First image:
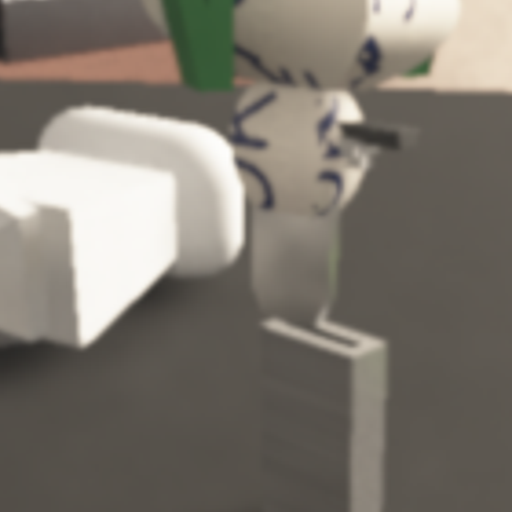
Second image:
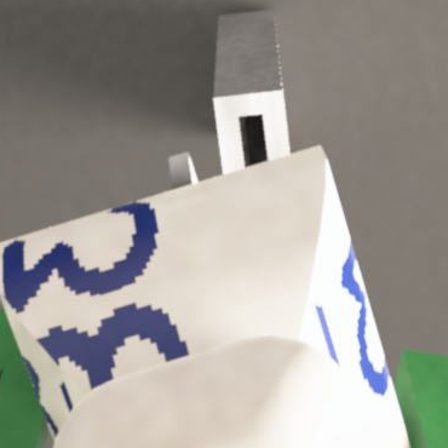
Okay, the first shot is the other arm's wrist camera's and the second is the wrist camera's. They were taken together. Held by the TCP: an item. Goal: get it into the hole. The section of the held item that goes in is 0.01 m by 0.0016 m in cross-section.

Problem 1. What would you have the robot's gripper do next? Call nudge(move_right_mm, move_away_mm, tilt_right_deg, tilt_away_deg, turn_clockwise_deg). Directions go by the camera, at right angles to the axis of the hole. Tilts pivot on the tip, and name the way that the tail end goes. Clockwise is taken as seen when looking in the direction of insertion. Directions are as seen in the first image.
nudge(3.5, 4.2, -2, -6, 9)
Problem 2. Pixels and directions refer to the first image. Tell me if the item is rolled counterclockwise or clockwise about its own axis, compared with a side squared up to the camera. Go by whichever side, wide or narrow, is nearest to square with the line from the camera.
Clockwise
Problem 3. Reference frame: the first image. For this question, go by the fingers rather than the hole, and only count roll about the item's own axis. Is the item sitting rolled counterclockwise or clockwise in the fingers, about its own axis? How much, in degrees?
25° counterclockwise
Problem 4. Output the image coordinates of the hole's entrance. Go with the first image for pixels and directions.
[323, 333]
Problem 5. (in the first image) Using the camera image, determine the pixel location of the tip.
[292, 322]
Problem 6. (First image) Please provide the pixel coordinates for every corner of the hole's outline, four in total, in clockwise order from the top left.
[283, 324], [295, 320], [363, 343], [351, 348]
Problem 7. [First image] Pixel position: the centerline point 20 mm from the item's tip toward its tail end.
[298, 139]
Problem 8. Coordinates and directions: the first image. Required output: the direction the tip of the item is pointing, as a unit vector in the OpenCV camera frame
[-0.09, 0.92, 0.38]
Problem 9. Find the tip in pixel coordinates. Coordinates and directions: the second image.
[193, 194]
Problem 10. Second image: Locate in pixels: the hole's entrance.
[257, 171]
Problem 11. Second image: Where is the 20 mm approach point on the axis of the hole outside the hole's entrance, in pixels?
[261, 286]
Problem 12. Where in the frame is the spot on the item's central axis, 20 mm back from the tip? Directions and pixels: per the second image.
[209, 301]
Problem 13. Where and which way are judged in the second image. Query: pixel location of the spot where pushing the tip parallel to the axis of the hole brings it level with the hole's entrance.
[195, 180]
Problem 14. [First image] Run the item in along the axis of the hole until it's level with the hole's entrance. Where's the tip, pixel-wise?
[292, 346]
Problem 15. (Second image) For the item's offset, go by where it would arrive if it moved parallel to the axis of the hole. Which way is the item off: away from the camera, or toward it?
away
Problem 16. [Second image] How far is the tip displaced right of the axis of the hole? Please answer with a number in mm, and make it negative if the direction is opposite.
-5.3
